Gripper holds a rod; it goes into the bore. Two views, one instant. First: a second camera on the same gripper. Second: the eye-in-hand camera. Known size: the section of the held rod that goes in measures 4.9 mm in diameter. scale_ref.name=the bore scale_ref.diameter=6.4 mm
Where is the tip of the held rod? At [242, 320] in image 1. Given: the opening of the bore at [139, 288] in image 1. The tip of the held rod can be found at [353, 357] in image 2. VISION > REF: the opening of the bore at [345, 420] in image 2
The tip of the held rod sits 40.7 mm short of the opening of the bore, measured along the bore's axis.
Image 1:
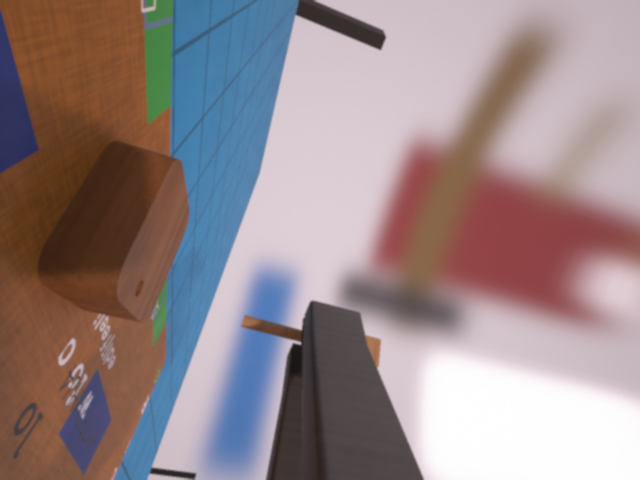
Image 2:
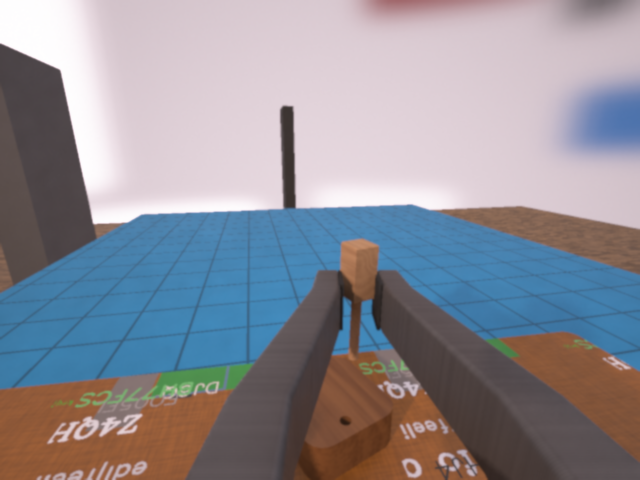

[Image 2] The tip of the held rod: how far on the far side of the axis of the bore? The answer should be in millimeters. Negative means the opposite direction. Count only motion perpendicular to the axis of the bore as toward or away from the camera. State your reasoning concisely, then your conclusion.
Image 2: leading end at [353, 357], bore at [345, 420]
Image 1: leading end at [242, 320], bore at [139, 288]
Let g be the gap along the axis, d the offset away from image 2's camera, and s the offset to the right in image 2
s ≈ 2.9 mm
In image 2 it looks 27.4 mm out along the axis: 0.71 g + 0.71 d - 0.01 s = 27.4
In image 1 it looks 39.2 mm out along the axis: 0.96 g + 0.22 d + 0.18 s = 39.2
Solving: g = 40.8 mm, d = -2.1 mm
=> -2.1
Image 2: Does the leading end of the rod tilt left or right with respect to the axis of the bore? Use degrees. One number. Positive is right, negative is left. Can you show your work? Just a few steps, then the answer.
Leading end at [353, 357]
50 mm back along its center line: [358, 261]
If it were straight, that would be at [356, 260]
The difference has a component of 2.5 px right
At about 2.28 px/mm, that's 2.5 / 2.28 = 1.1 mm
Its back end leans asin(1.1 / 50) = 1° that way, so its leading end points left
=> -1
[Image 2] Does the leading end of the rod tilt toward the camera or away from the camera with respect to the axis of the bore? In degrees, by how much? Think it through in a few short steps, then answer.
If it were straight, the rod would be seen about 55° from end-on
It's seen about 53° from end-on
Its back end leans 55 - 53 = 2° toward the camera, so its leading end points away from the camera
=> 2 degrees away
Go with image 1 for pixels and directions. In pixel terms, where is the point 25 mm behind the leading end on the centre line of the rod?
[301, 336]
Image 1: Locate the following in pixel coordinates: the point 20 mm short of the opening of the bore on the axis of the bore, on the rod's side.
[193, 300]
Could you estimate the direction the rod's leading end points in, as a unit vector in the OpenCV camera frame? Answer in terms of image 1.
[-0.94, -0.29, -0.17]
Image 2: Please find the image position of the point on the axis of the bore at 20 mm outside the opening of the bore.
[346, 389]
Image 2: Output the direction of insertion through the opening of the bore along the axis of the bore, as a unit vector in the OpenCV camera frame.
[0.00, 0.96, 0.29]
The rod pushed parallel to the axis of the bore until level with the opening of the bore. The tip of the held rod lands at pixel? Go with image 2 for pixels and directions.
[351, 423]
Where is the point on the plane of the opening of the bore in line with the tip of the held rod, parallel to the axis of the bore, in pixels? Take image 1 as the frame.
[136, 297]
